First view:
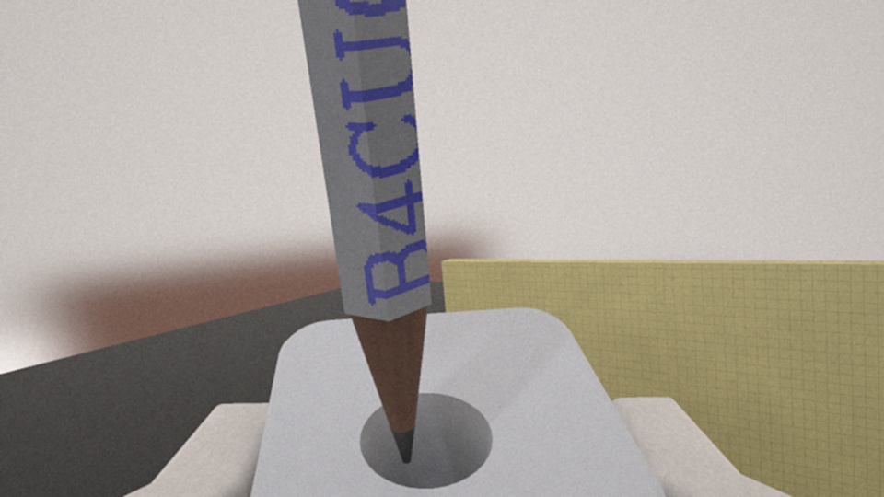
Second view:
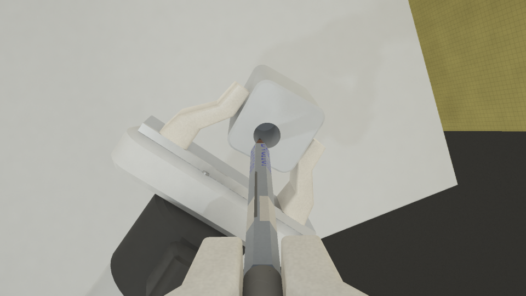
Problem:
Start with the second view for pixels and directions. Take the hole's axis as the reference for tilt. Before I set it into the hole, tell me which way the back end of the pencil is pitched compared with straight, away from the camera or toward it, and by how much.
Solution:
Toward the camera by 4°
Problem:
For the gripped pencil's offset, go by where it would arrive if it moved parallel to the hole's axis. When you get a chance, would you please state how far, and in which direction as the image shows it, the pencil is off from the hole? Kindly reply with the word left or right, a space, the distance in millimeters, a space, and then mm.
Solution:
left 4.1 mm
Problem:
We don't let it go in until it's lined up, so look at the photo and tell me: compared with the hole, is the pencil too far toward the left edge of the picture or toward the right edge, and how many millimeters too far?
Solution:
Toward the left edge, 4.1 mm
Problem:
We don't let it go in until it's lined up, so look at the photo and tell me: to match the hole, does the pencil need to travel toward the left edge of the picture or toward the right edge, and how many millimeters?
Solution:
Toward the right edge, 4.1 mm
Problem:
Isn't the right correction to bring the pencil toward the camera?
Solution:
Yes
